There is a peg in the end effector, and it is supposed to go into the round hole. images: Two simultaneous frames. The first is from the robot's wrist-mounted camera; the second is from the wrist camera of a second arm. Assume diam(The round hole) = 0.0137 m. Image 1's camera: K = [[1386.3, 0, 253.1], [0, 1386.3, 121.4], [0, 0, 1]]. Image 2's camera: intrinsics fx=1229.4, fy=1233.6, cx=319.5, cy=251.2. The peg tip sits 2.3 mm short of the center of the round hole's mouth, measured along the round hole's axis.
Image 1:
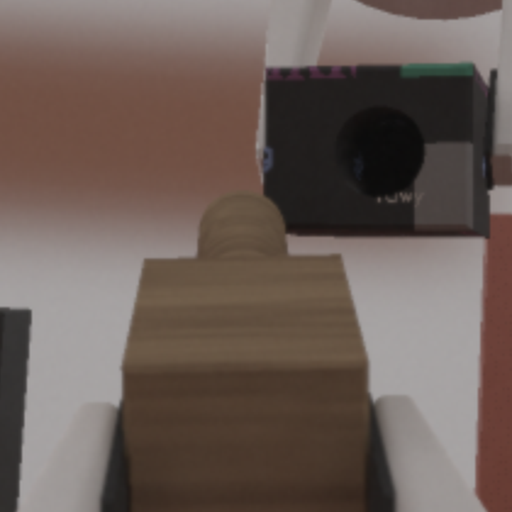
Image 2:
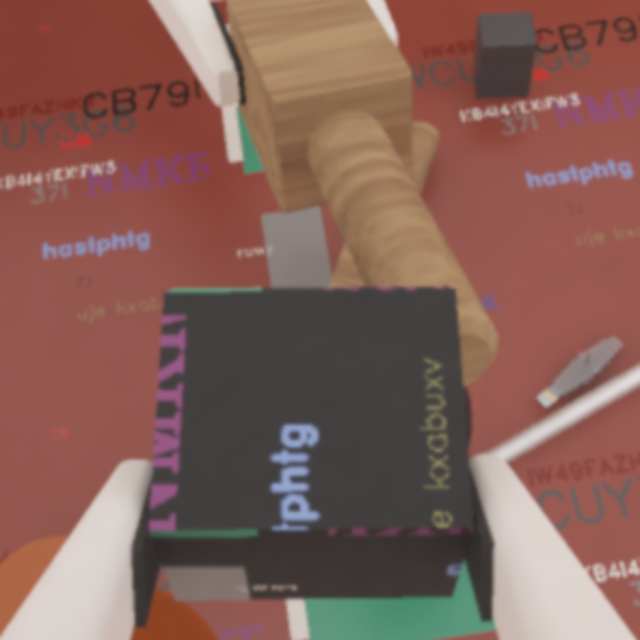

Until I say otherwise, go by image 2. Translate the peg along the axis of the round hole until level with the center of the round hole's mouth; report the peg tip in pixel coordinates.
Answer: (457, 380)
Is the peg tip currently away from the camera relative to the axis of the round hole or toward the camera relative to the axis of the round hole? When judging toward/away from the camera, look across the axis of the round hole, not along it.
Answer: away
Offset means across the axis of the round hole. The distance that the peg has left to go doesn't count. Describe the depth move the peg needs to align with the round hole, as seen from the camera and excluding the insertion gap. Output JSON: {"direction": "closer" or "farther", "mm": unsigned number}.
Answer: {"direction": "closer", "mm": 12.8}
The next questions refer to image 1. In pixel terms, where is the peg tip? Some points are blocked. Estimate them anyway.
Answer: (241, 229)
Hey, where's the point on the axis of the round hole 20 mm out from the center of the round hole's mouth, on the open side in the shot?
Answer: (354, 136)
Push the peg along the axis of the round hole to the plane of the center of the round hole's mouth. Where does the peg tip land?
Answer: (245, 230)
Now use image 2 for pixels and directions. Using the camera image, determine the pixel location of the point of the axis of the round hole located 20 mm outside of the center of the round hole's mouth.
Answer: (294, 197)
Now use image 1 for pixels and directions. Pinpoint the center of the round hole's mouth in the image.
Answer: (379, 151)
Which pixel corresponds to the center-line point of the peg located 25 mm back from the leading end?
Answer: (243, 281)
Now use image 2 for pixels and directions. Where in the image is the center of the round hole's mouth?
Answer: (293, 339)
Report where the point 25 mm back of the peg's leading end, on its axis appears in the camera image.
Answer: (395, 243)
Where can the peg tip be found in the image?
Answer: (455, 363)
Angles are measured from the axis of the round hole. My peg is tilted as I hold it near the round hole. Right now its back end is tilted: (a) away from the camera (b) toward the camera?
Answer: a
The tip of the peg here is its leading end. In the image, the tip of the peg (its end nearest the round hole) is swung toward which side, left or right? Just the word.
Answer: right
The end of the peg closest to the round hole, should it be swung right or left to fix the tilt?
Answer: It should be swung left.
